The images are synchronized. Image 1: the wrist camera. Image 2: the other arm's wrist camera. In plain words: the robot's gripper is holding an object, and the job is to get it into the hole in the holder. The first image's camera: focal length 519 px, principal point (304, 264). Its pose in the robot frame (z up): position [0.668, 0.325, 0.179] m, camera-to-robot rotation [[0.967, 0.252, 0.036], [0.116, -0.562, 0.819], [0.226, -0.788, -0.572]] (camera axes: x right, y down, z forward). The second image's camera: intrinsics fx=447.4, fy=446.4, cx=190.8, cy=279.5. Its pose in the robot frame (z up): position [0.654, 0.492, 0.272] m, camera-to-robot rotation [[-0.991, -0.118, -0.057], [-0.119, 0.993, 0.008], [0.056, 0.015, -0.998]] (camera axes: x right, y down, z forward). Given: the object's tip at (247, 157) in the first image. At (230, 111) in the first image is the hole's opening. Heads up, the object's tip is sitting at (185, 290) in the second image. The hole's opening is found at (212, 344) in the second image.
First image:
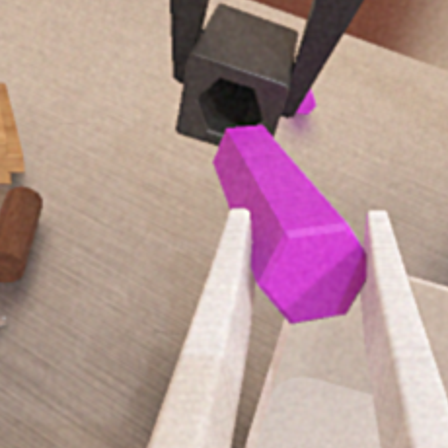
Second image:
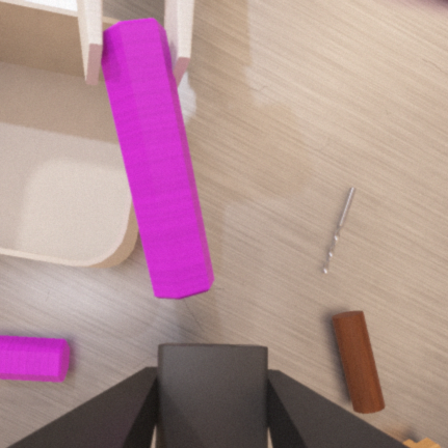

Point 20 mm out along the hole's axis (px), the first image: (220, 137)

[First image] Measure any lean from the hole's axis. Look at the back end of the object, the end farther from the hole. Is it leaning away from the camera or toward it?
Toward it

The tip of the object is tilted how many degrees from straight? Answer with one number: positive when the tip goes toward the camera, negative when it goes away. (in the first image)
-21.3°
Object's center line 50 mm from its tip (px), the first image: (275, 204)
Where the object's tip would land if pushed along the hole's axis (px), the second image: (184, 343)
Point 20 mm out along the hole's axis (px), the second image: (213, 291)
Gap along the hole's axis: 20.6 mm

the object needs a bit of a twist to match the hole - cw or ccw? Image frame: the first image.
cw

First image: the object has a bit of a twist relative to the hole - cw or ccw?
ccw
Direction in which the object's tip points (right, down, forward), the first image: [-0.25, -0.44, 0.86]
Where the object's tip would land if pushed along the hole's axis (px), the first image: (254, 128)

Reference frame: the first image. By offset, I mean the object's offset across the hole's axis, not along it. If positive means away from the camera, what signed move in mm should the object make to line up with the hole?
-3.9 mm

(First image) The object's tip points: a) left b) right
a

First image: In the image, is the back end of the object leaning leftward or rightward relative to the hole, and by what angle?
Rightward, 11.3°
